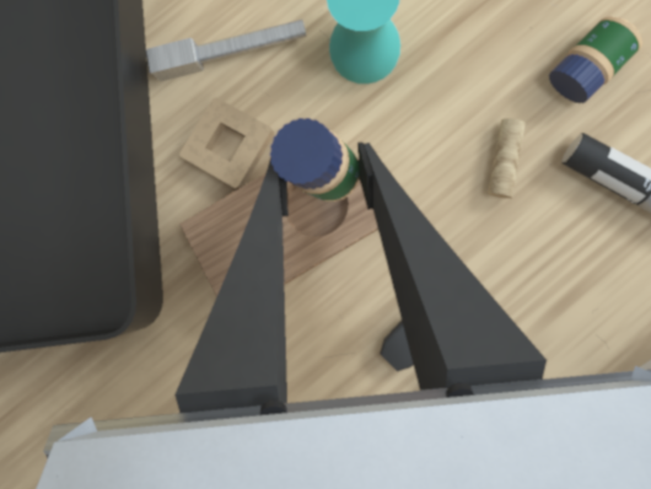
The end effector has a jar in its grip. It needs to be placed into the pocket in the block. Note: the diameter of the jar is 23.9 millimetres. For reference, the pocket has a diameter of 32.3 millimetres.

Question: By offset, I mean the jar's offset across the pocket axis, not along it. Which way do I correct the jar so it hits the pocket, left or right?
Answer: left
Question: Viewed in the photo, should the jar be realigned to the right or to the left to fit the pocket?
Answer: Left
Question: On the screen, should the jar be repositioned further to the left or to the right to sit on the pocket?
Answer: It should be repositioned further to the left.
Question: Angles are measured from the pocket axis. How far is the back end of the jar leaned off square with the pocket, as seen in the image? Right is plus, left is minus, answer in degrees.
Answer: -11°
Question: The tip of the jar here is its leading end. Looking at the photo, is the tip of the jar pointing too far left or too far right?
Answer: It's pointing too far right.
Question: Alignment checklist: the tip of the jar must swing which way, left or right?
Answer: left
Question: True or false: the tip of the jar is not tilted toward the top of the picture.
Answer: True
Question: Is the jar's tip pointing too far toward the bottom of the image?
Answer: Yes
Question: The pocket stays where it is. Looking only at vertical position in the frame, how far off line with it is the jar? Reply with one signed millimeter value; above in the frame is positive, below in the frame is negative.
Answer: +7.4 mm
